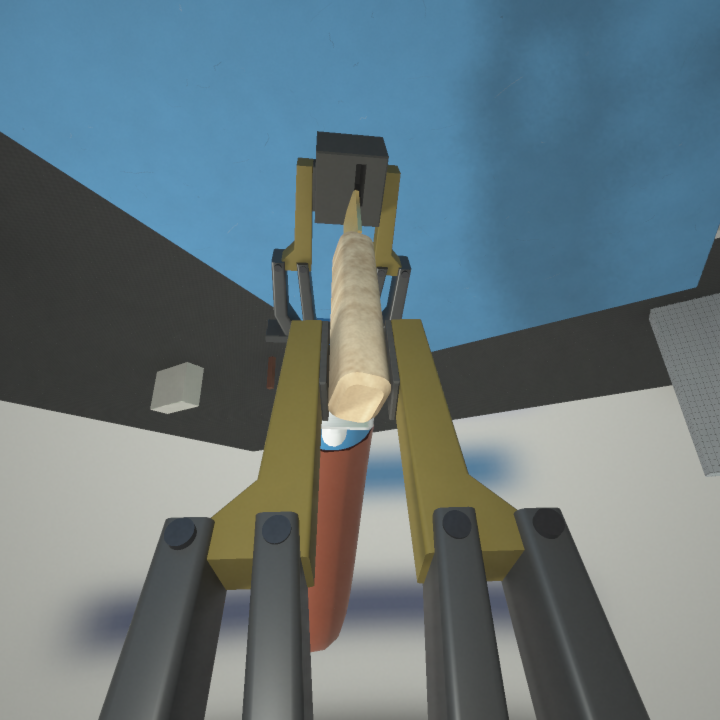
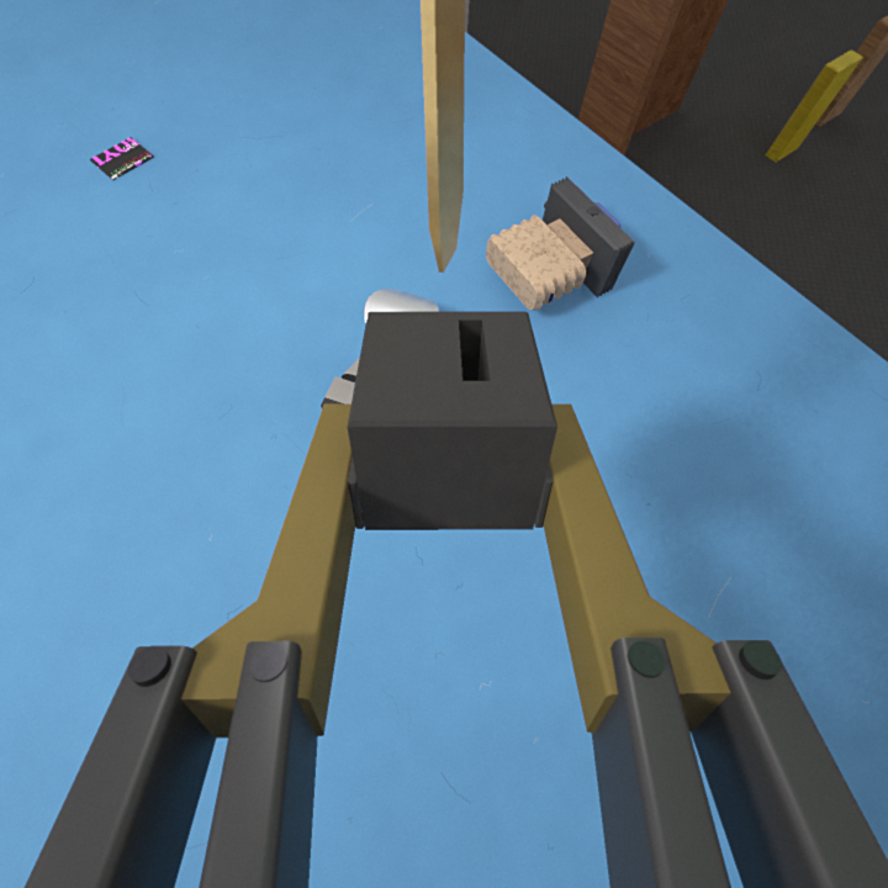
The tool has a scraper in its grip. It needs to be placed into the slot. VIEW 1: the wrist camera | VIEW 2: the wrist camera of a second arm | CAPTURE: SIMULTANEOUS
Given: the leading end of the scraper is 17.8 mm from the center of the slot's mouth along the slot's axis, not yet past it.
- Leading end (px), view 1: [350, 202]
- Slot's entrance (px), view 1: [359, 185]
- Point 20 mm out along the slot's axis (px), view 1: [361, 203]
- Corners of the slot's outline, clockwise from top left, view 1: [356, 163], [366, 164], [362, 206], [352, 205]
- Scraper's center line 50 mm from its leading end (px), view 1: [352, 254]
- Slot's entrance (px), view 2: [473, 348]
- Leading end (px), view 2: [448, 260]
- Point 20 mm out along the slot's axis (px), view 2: [479, 246]
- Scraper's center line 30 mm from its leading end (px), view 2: [445, 26]
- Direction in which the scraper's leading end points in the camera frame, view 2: [0.02, 0.73, 0.68]
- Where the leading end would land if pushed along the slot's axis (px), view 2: [446, 349]
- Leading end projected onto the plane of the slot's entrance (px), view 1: [349, 186]
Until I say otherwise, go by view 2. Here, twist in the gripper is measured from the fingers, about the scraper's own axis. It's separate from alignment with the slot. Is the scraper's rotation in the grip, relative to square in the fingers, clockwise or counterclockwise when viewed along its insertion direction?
Clockwise
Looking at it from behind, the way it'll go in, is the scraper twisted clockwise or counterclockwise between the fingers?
clockwise
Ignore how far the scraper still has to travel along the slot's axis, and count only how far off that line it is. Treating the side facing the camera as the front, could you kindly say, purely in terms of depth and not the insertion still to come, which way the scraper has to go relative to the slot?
Toward the back
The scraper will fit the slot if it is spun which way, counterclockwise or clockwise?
counterclockwise
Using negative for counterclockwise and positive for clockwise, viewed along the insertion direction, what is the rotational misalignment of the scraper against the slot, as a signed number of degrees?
+14°
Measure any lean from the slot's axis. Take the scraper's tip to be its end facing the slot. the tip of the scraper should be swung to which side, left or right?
left
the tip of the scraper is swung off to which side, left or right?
right
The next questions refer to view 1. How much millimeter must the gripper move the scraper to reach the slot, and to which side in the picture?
5 mm to the right
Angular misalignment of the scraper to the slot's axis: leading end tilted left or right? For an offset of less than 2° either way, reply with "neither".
neither
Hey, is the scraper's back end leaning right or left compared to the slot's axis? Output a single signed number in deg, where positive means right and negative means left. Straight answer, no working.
-1
